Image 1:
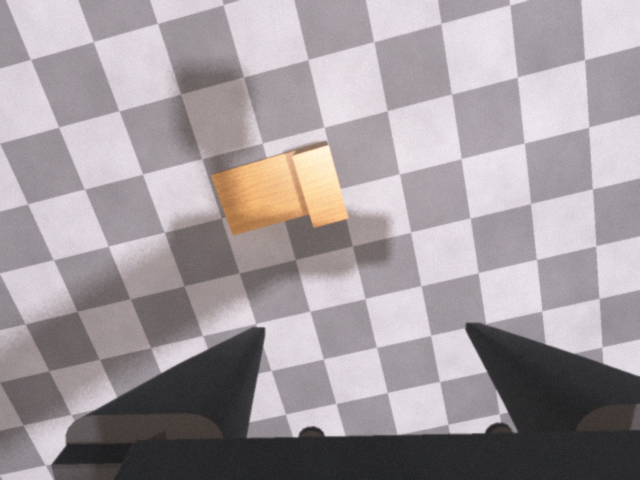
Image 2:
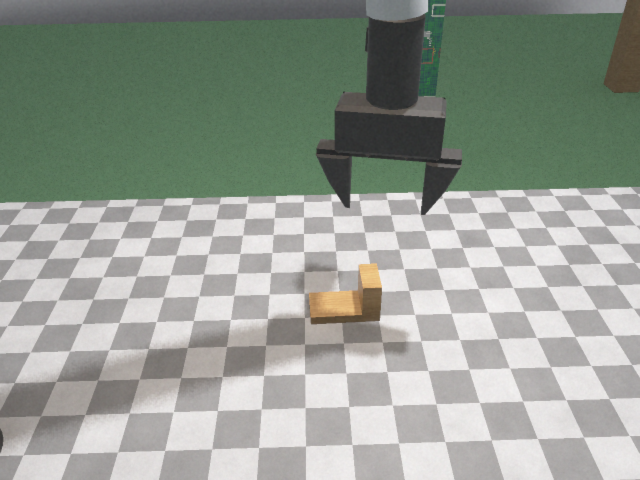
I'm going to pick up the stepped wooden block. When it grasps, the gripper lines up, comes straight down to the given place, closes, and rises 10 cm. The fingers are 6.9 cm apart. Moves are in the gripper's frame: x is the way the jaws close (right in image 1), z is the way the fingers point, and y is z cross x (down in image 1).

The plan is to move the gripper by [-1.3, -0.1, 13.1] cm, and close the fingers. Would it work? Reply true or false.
false

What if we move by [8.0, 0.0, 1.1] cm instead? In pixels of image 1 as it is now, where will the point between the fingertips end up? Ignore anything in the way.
[579, 309]

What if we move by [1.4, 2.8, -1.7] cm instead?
[413, 430]

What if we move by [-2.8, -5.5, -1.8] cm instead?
[268, 179]

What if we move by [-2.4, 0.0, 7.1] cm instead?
[302, 261]
